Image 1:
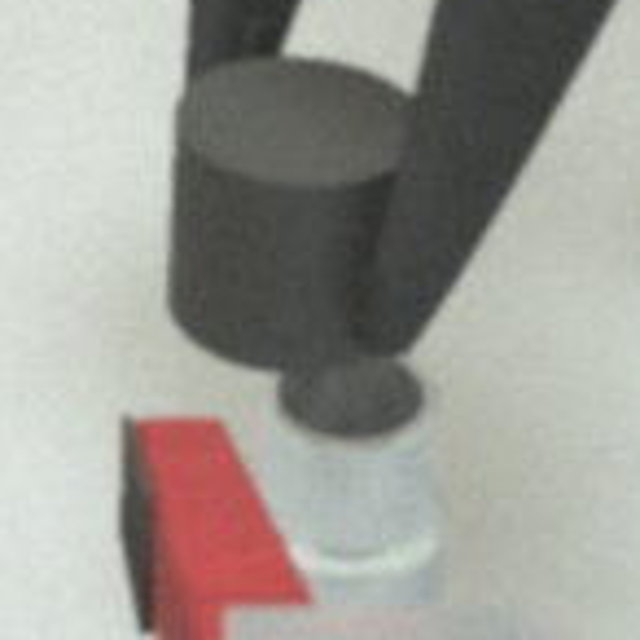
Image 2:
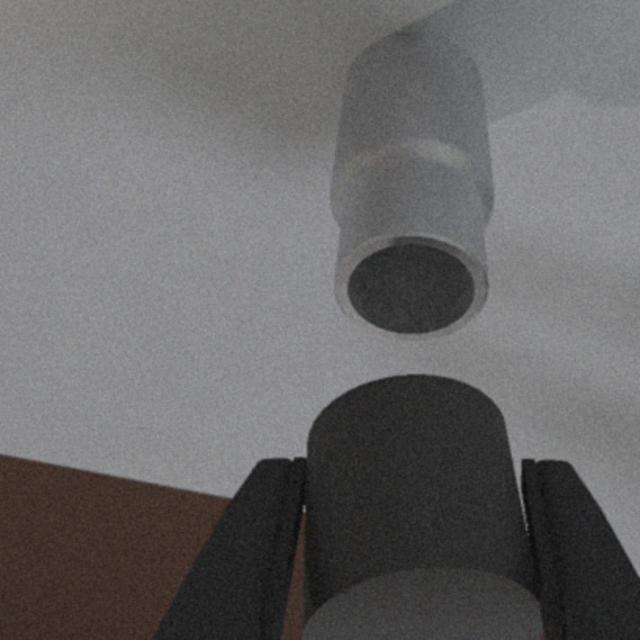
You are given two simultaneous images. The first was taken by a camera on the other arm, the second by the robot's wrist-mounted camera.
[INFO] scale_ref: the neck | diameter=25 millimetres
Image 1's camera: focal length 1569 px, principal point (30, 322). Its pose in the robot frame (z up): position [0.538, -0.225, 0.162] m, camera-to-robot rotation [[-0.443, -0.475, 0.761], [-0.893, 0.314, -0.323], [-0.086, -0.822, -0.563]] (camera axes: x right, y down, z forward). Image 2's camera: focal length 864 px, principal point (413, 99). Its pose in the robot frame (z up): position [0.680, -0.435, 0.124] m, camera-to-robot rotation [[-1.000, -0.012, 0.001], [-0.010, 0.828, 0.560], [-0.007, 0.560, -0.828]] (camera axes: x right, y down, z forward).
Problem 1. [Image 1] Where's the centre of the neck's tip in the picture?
(349, 392)
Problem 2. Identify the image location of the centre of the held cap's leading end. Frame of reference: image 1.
(280, 302)
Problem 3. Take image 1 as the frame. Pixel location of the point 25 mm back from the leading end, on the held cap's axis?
(297, 136)
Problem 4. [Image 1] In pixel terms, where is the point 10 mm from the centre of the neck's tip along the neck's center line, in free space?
(351, 333)
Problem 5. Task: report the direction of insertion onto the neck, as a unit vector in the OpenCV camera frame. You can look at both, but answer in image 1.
[0.09, 0.82, 0.56]
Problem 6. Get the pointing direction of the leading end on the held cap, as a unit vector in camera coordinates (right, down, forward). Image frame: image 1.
[0.02, 0.79, 0.62]
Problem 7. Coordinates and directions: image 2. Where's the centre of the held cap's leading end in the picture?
(407, 440)
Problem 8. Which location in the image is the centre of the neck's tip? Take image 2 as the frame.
(411, 291)
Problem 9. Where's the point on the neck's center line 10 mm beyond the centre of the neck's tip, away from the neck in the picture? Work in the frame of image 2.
(410, 340)
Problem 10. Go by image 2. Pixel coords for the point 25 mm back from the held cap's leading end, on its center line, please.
(422, 612)
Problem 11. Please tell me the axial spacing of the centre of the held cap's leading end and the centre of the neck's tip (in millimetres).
19.2 mm
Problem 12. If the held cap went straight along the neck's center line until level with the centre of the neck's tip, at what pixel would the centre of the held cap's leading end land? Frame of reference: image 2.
(408, 338)
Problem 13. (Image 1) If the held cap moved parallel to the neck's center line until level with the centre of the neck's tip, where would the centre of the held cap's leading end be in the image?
(280, 419)
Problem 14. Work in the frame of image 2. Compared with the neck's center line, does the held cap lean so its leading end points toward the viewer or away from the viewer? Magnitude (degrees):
away, 1.8°
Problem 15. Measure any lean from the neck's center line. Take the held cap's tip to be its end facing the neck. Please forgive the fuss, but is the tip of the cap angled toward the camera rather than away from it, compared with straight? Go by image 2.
No
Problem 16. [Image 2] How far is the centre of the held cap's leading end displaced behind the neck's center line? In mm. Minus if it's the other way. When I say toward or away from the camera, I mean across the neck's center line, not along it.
11.3
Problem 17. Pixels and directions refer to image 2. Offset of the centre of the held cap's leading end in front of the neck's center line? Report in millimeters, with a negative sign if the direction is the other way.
-11.3
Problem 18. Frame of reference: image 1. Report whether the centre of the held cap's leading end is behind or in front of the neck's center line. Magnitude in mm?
in front, 6.3 mm
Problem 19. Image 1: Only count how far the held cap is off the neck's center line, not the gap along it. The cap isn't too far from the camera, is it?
No, it isn't.
